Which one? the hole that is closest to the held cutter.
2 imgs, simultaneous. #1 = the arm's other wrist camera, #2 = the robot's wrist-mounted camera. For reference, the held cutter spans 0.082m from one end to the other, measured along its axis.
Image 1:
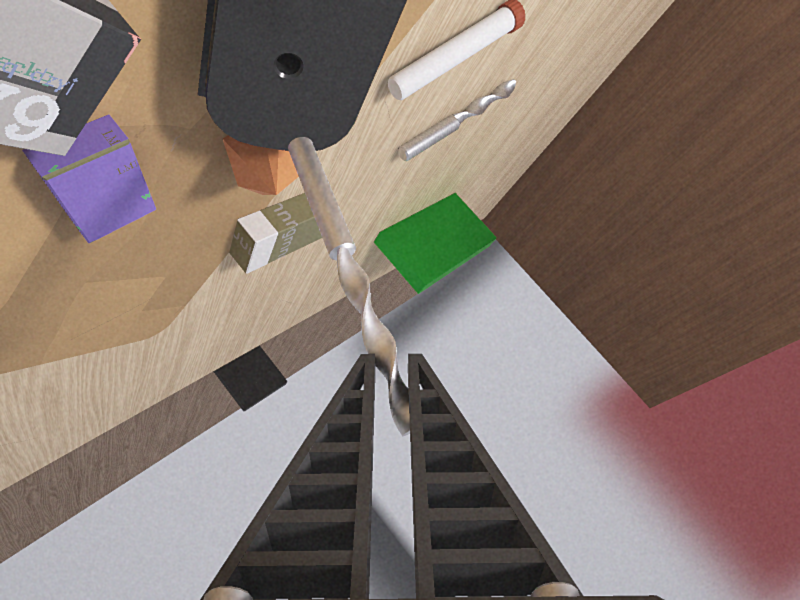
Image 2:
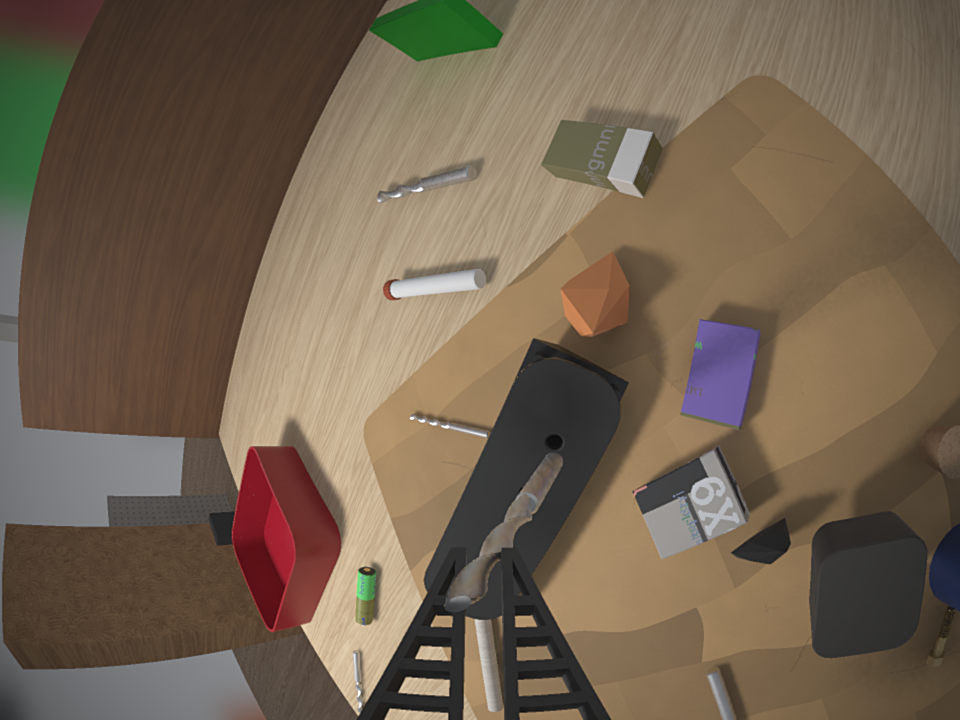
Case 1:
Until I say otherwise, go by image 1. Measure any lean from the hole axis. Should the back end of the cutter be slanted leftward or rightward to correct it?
It should be slanted leftward.
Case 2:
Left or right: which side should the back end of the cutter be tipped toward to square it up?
Left
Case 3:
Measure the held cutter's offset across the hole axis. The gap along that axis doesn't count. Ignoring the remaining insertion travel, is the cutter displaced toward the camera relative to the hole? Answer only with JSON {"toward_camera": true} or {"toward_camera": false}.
{"toward_camera": false}
